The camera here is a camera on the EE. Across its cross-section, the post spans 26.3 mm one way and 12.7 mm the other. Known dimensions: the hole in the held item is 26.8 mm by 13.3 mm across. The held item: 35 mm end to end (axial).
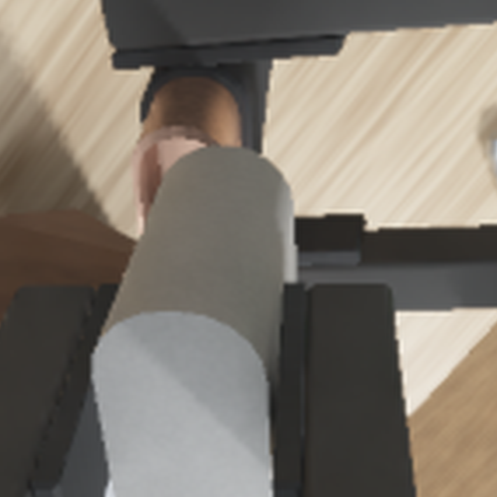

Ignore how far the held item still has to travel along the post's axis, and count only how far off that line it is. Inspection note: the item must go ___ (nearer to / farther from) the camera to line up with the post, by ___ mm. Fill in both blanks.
Farther from, 1.7 mm

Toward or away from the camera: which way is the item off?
Toward the camera

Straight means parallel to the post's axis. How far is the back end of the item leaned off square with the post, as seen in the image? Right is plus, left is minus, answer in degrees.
-3°

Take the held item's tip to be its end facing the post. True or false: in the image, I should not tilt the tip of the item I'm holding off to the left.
False

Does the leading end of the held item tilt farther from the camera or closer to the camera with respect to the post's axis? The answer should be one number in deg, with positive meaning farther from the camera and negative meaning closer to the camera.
-2
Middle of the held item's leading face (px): (230, 256)
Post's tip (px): (185, 221)
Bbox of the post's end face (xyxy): [131, 126, 235, 306]
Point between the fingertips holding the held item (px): (207, 331)
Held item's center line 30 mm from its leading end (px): (193, 409)
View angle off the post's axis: 28 deg
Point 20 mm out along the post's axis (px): (166, 299)
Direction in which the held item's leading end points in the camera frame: [0.07, -0.60, 0.79]
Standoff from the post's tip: 9.9 mm
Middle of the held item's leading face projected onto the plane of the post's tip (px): (235, 220)
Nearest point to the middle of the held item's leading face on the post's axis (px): (176, 257)
